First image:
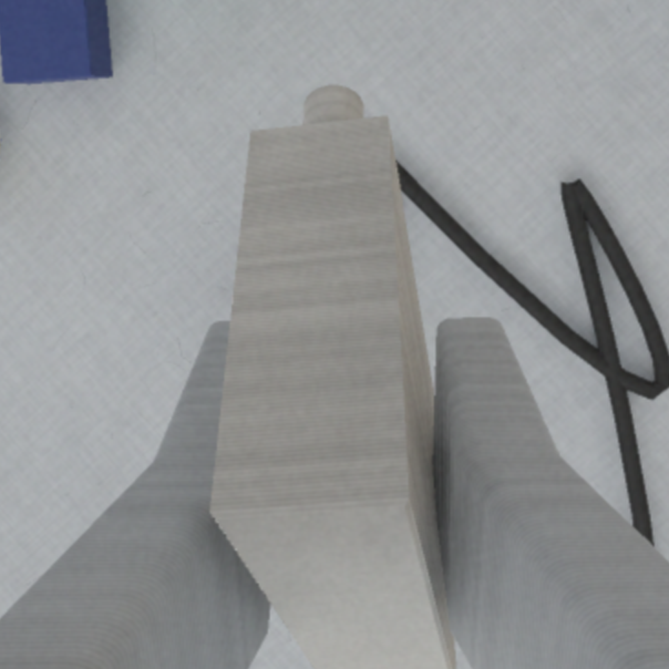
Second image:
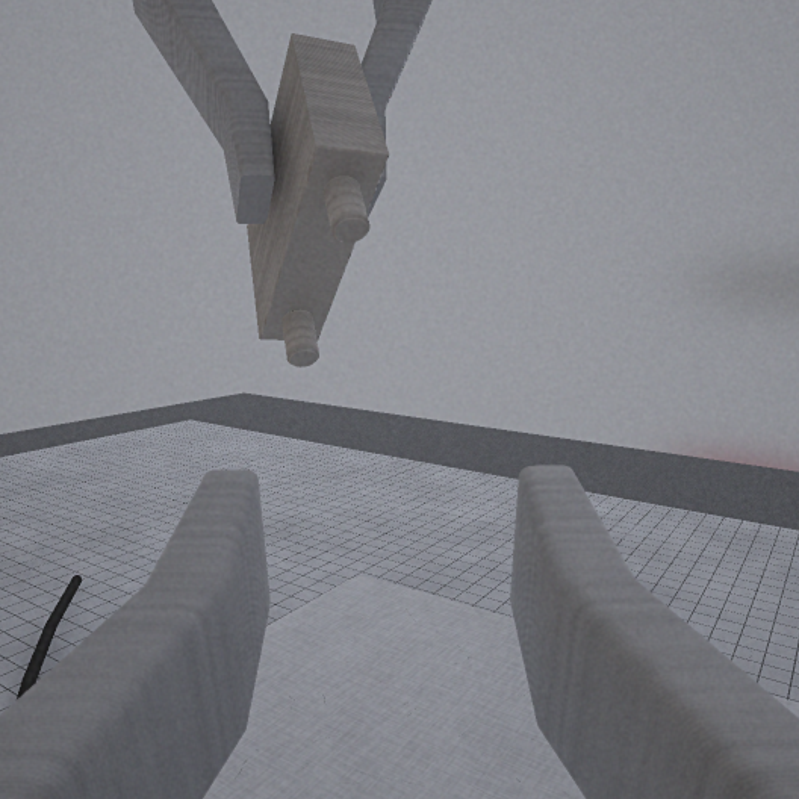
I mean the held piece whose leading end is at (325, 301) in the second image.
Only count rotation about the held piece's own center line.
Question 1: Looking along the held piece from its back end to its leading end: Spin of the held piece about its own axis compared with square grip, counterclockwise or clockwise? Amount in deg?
8° counterclockwise
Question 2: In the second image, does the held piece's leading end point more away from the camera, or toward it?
toward
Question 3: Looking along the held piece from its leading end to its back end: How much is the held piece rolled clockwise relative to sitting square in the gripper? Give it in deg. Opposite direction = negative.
8
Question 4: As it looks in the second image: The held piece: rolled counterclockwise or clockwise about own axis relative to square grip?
clockwise
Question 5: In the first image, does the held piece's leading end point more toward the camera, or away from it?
away
